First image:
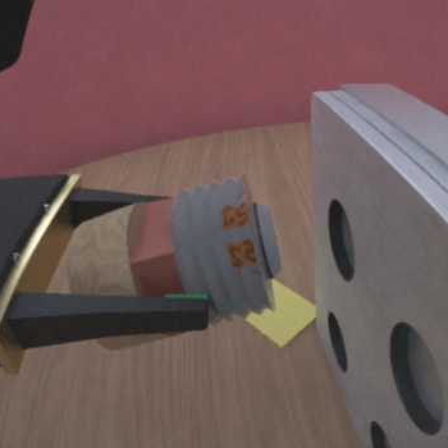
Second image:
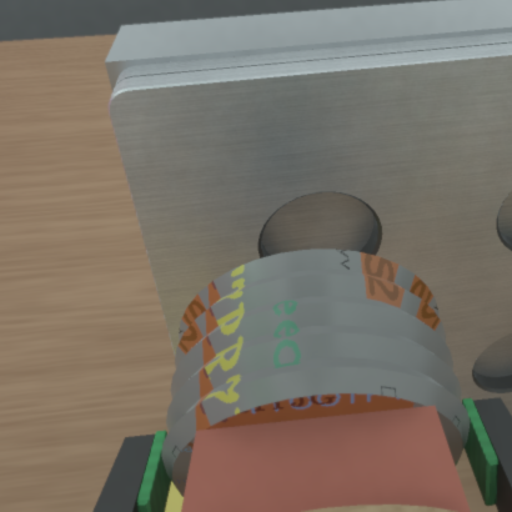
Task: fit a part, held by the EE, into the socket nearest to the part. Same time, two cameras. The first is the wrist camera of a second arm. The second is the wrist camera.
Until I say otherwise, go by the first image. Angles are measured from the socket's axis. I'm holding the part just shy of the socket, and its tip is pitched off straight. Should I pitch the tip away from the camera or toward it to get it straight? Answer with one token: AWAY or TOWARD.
AWAY
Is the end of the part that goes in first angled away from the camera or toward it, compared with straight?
toward
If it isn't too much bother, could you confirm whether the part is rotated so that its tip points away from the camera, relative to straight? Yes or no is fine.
No
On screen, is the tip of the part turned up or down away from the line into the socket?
up
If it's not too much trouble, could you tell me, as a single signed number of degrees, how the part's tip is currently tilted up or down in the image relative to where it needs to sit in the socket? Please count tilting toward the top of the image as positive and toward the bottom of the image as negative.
+2°
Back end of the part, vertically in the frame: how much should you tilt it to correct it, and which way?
2°, up
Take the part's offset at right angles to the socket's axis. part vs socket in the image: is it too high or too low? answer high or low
high
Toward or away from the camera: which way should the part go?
Toward the camera
